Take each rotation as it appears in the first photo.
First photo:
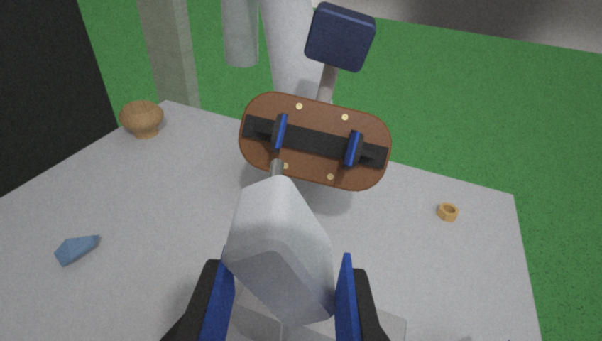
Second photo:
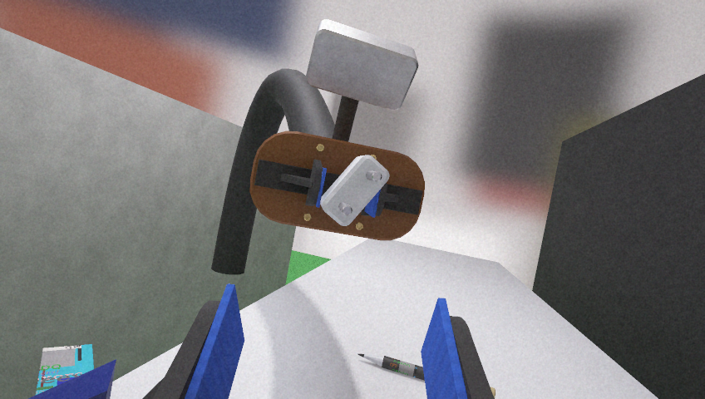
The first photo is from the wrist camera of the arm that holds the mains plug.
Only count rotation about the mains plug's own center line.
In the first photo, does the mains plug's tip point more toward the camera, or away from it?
Away
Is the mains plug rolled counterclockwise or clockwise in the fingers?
Counterclockwise
